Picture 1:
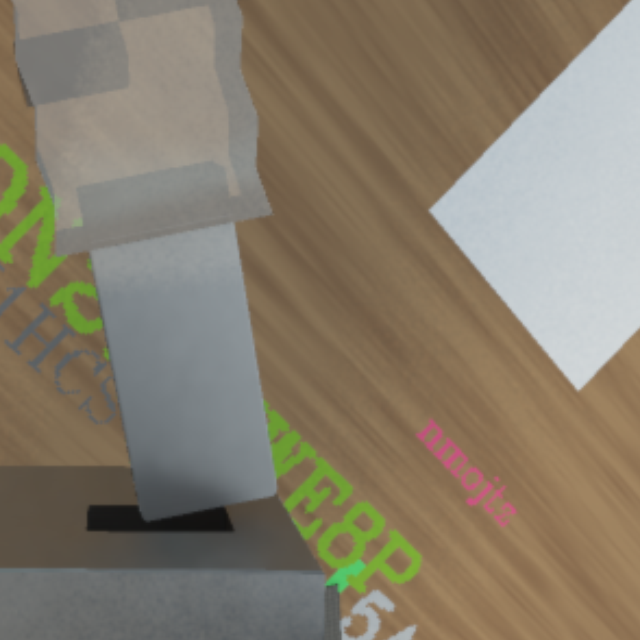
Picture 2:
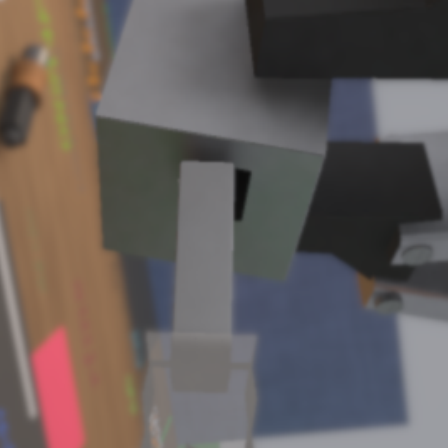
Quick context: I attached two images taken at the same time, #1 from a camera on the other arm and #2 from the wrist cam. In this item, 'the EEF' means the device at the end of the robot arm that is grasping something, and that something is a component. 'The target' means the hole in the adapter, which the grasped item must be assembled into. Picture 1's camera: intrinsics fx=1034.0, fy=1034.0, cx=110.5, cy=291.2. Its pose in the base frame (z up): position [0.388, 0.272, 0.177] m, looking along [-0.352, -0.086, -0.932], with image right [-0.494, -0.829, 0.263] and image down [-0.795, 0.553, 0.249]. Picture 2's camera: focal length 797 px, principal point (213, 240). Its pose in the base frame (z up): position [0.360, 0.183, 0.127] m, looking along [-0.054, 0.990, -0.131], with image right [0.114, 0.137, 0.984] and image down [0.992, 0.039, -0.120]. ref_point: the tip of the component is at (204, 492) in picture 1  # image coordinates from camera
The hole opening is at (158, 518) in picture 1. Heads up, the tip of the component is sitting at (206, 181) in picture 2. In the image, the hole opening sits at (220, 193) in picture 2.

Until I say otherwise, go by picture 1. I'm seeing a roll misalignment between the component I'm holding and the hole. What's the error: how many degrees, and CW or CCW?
3° CCW

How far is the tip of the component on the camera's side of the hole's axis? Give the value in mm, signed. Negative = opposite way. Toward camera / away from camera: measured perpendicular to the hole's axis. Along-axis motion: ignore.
-1.9

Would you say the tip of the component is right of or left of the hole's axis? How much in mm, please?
Right, 3.1 mm

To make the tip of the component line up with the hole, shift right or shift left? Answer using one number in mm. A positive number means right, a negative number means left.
-3.1

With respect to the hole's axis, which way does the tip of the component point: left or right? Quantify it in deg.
Right, 10 deg

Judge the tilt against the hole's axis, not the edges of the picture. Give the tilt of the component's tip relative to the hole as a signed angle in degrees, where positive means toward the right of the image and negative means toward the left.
+10°

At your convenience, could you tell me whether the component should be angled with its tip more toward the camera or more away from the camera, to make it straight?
Toward

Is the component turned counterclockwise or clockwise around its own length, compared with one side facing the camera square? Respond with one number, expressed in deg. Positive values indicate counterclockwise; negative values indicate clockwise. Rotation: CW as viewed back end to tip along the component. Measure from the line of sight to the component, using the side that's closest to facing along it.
4
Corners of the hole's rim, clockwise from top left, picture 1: (87, 505), (224, 505), (235, 532), (86, 531)
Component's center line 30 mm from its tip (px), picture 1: (125, 52)
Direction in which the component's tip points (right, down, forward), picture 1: [0.19, 0.96, 0.22]
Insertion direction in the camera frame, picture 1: [-0.01, 1.00, 0.08]
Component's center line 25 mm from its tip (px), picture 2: (199, 412)
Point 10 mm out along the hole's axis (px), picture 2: (207, 266)
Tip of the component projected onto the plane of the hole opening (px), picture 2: (208, 172)
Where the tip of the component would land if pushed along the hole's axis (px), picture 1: (204, 511)

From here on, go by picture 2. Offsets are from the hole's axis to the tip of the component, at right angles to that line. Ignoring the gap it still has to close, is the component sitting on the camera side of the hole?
Yes

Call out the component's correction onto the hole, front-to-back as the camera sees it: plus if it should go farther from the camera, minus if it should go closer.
+3.2 mm
